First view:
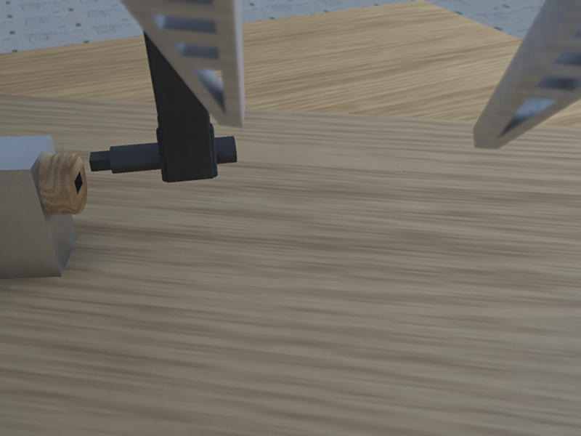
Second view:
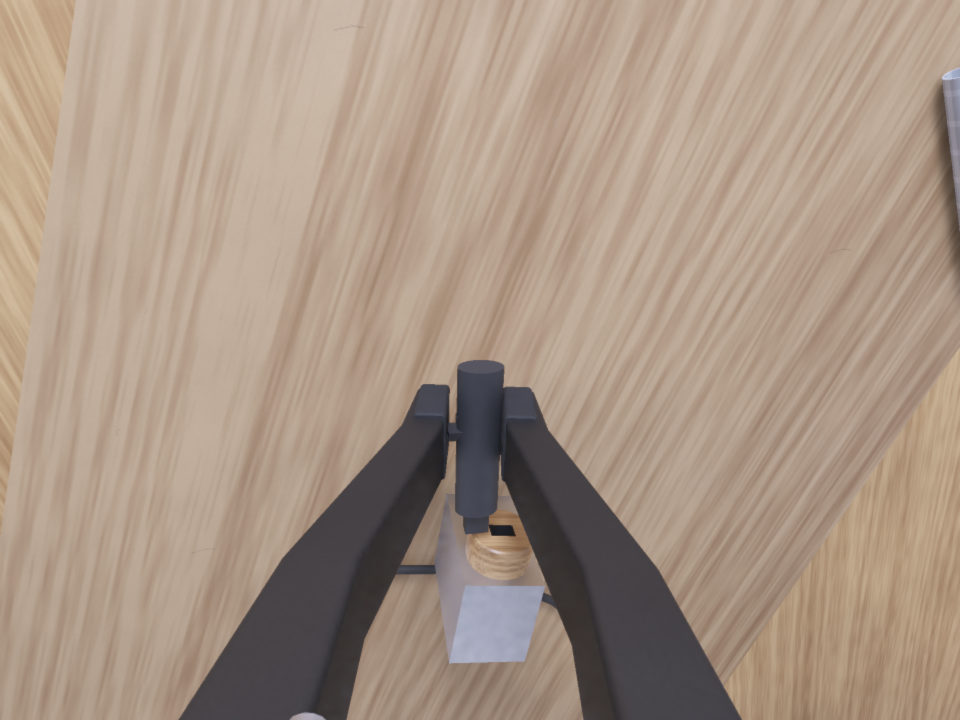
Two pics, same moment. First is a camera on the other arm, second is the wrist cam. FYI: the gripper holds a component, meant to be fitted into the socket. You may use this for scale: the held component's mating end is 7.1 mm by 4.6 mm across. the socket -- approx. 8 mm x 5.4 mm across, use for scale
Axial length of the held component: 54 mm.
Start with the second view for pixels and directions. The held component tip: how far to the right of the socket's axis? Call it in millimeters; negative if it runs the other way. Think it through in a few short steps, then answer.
Tip at (475, 528), socket at (502, 530)
Gap along the axis ≈ 2.8 mm
Pushed straight in, it lands at (473, 536)
Its miss has a component of 26.4 px left
Scale that way ≈ 3.22 px/mm
Offset = 26.4 / 3.22 = 8.2 mm
Answer: -8.2
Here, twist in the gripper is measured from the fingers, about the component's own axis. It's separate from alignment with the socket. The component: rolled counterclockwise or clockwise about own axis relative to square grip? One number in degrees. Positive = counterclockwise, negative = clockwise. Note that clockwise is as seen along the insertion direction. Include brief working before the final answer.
Across its tip, its midline runs from (463, 529) to (486, 527)
Square in the fingers, that would run from (463, 528) to (487, 529)
So it's rolled about 11° counterclockwise
Answer: +11
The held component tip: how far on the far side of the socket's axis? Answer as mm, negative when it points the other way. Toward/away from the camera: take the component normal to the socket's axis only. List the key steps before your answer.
The second view: tip at (475, 528), socket at (502, 530)
The first view: tip at (90, 161), socket at (78, 182)
Let g be the gap along the axis, d the offset away from the second view's camera, and s the offset to the right in the second view
s ≈ -8.2 mm
In the second view it looks -1.5 mm out along the axis: 0.8 g + 0.6 d + 0.02 s = -1.5
In the first view it looks -7.5 mm across the axis (down is positive): 0.98 d + 0.2 s = -7.5
Solving: g = 2.8 mm, d = -6.0 mm
Answer: -6.0
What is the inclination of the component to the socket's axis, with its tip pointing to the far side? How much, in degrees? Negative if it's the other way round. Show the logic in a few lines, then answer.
If it were straight, the component would be seen about 53° from end-on
It's seen about 51° from end-on
Its rear end leans 53 - 51 = 2° to the near side, so its tip points to the far side
Answer: +2
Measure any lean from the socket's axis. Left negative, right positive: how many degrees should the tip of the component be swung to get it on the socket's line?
-8°
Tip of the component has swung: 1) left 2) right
2
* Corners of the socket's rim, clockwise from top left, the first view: (79, 170), (82, 183), (77, 194), (74, 181)
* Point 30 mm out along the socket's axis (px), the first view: (162, 179)
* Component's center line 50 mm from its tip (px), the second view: (480, 379)
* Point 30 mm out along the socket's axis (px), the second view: (520, 448)
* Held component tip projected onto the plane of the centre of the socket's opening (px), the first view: (83, 162)
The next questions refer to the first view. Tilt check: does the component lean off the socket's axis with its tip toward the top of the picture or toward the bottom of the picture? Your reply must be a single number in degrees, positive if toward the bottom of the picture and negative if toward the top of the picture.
+3
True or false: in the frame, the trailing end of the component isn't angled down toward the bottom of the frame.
True
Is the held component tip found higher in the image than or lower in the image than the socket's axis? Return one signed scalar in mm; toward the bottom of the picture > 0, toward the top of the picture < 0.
-7.4
